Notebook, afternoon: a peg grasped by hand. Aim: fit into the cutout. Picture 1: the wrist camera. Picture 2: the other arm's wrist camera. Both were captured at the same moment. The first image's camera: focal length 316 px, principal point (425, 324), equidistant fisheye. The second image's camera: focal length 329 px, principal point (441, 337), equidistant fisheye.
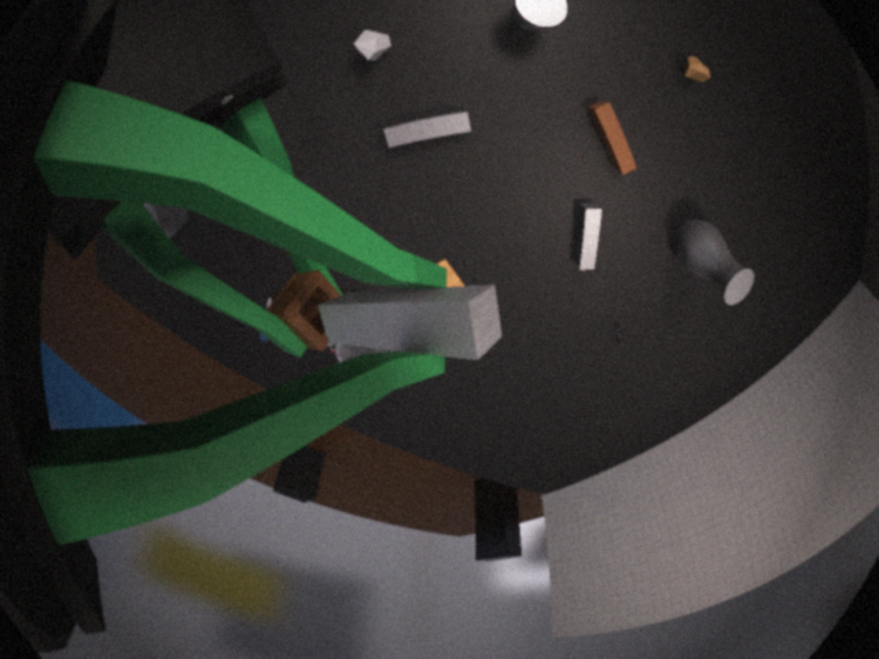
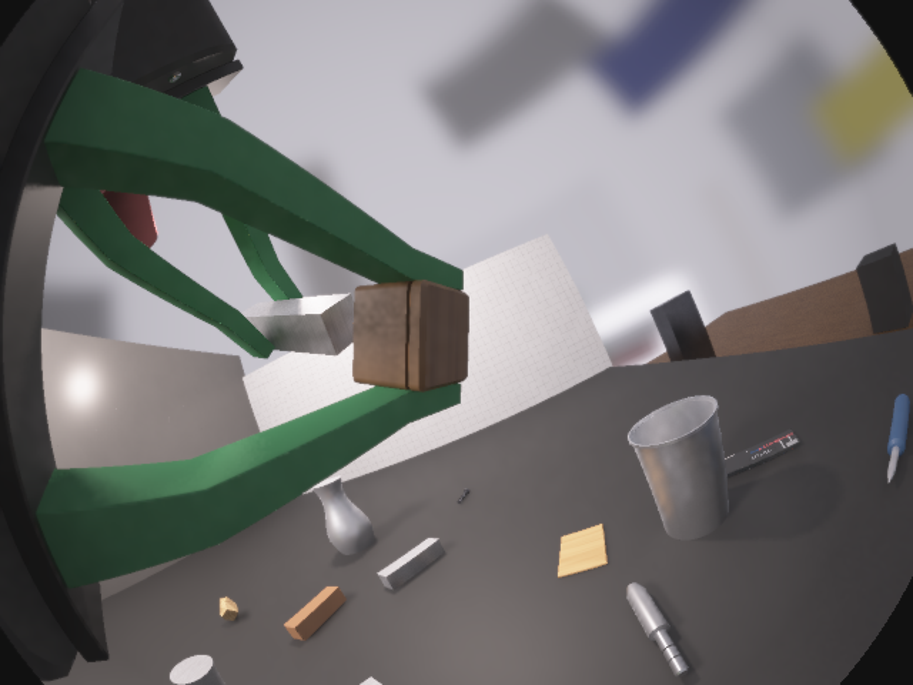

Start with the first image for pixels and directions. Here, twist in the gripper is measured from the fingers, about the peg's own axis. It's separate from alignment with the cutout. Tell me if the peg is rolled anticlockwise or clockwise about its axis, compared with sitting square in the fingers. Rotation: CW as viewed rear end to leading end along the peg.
anticlockwise
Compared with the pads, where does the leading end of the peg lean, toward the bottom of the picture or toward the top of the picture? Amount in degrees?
0.1° up
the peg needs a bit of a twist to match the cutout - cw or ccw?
ccw
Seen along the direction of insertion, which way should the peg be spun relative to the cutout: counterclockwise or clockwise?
It should be spun counterclockwise.
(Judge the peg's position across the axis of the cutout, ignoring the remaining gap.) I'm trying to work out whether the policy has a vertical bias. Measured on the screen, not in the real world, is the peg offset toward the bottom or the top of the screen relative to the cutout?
Bottom
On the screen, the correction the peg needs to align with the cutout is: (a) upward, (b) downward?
(a) upward
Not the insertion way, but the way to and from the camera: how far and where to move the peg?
2.3 mm farther from the camera
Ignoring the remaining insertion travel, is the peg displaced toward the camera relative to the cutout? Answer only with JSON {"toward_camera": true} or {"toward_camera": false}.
{"toward_camera": true}
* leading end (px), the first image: (338, 317)
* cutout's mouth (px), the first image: (319, 310)
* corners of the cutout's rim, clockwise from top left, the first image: (318, 285), (339, 308), (321, 335), (298, 312)
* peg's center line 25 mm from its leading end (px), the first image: (378, 317)
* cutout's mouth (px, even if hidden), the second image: (383, 335)
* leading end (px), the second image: (343, 324)
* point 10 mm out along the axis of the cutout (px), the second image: (360, 334)
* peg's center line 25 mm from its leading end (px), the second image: (302, 324)
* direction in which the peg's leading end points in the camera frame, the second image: [0.88, 0.02, -0.48]
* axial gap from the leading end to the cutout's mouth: 18.3 mm
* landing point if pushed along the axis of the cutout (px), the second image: (383, 323)
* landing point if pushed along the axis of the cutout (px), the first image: (315, 316)
